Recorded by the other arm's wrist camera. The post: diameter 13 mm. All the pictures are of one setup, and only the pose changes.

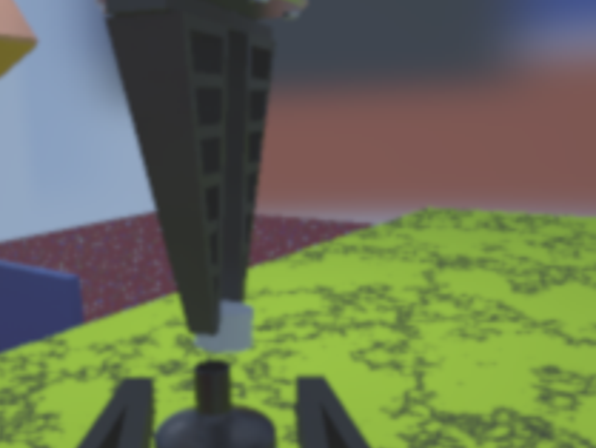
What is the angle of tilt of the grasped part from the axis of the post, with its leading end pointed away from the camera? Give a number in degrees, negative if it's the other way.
-3

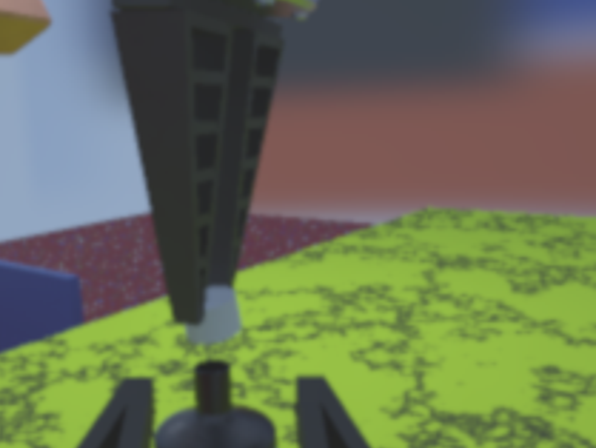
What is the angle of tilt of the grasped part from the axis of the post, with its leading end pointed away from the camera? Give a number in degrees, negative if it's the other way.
+6

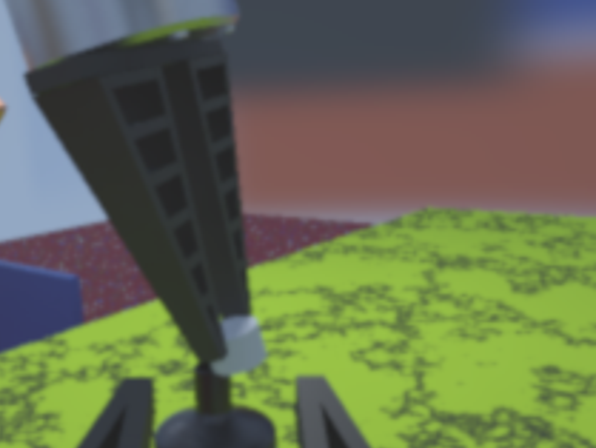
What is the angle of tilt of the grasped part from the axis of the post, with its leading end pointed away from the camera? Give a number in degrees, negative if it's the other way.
+2

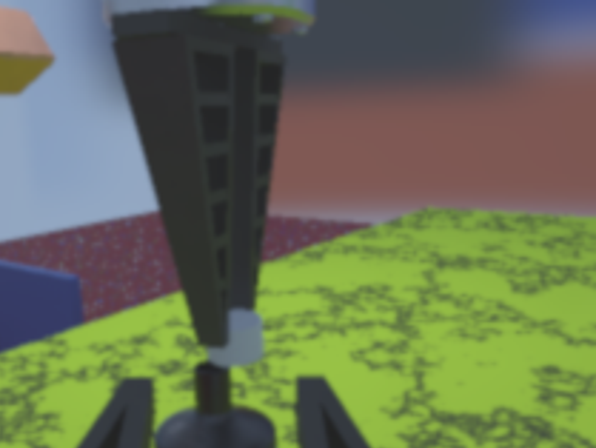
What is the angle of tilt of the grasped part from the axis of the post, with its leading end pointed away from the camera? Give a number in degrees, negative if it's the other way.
+3

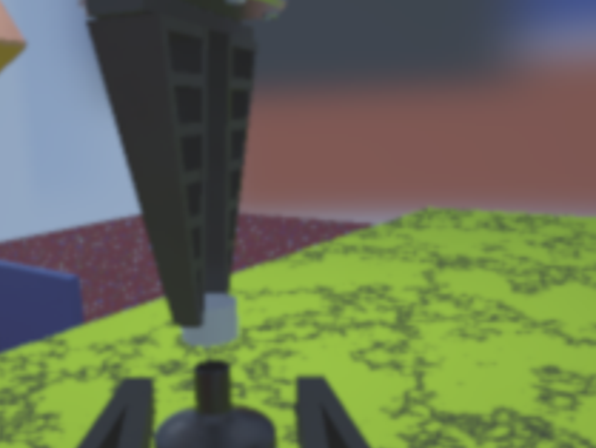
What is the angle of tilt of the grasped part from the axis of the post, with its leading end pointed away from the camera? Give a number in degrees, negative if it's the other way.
0

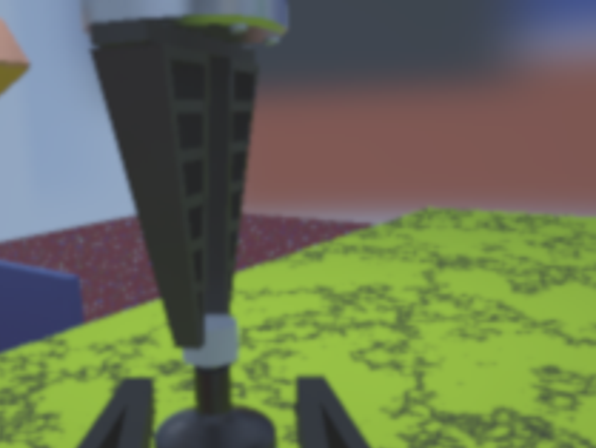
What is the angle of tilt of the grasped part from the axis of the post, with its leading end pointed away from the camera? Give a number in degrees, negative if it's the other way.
-2

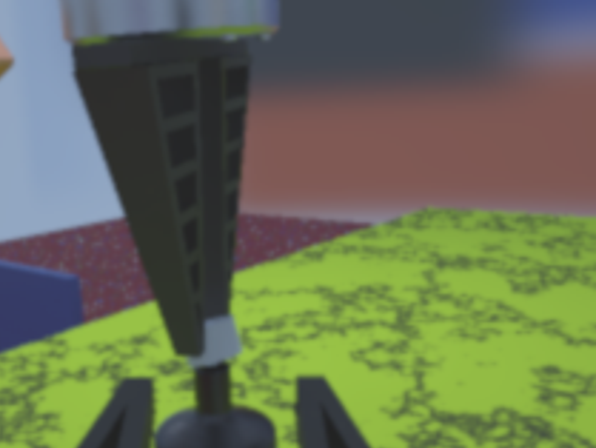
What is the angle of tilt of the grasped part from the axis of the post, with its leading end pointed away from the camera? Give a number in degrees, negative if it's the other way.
-12

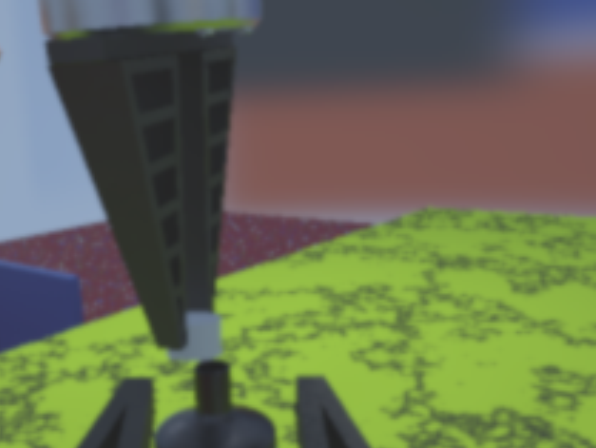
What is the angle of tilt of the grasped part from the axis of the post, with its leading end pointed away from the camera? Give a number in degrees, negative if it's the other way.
-5
